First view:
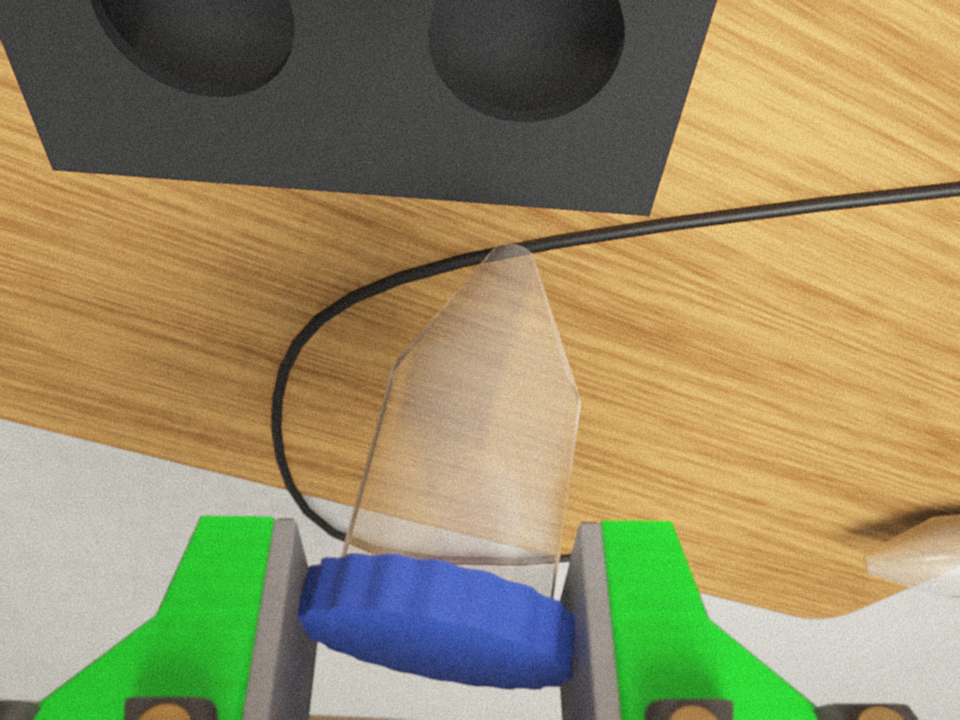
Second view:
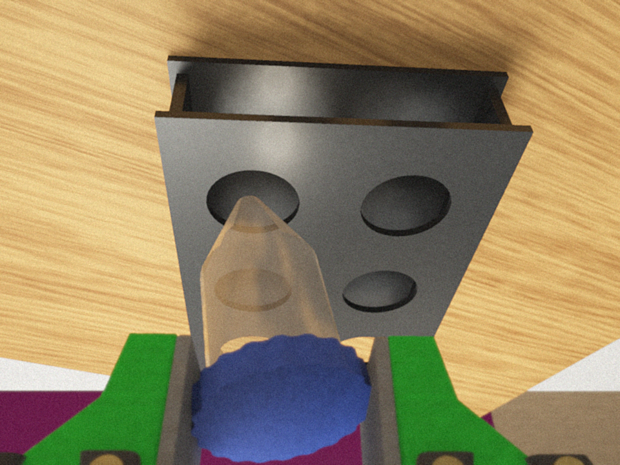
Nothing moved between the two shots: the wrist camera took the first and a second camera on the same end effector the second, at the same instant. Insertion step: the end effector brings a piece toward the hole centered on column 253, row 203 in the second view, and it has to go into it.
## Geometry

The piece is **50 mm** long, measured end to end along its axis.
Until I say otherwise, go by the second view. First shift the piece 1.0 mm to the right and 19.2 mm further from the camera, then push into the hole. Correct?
Not yet. Swing the piece's tail end 8 deg to the left and 7 deg further from the camera, pivoting on its leading end. Then make that move, and slide it straight in.
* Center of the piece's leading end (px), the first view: (512, 257)
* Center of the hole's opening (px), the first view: (526, 41)
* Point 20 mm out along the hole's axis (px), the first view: (527, 145)
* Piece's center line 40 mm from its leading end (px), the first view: (451, 557)
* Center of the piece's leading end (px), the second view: (248, 205)
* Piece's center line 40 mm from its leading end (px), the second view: (275, 362)
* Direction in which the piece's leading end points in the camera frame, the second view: [-0.19, -0.67, 0.72]
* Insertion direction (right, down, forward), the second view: [-0.04, -0.76, 0.65]
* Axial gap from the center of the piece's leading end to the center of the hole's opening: 18.5 mm
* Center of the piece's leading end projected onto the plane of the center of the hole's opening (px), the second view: (251, 148)
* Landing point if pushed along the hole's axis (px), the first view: (513, 163)

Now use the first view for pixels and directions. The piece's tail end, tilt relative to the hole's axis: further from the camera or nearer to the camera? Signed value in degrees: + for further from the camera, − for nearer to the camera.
6

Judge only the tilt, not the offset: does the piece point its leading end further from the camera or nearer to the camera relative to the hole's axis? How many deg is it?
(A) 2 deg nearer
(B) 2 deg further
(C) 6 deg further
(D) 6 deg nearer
D
